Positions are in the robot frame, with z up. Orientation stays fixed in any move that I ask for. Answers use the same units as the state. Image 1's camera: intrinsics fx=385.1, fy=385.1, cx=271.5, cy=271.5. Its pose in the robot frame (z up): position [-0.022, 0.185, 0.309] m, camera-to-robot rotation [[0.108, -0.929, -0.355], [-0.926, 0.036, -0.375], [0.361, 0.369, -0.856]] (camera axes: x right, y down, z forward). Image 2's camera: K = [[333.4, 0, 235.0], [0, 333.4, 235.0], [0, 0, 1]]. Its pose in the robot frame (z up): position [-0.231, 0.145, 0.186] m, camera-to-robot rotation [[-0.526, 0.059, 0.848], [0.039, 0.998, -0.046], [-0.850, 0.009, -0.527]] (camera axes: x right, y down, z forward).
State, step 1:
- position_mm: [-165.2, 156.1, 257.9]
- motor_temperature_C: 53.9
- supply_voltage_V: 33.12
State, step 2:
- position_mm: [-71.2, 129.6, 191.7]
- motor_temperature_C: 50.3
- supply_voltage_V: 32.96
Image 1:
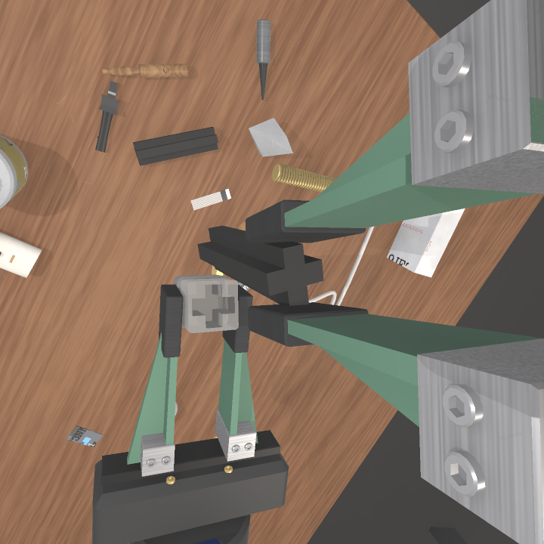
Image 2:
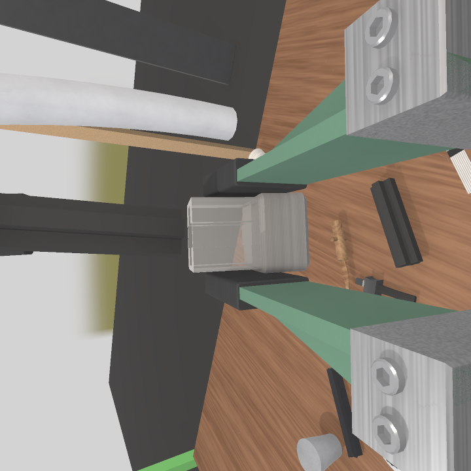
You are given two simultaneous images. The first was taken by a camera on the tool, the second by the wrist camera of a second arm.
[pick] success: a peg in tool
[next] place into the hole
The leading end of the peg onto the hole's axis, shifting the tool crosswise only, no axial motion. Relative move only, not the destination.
[-28.6, 2.8, 10.5]
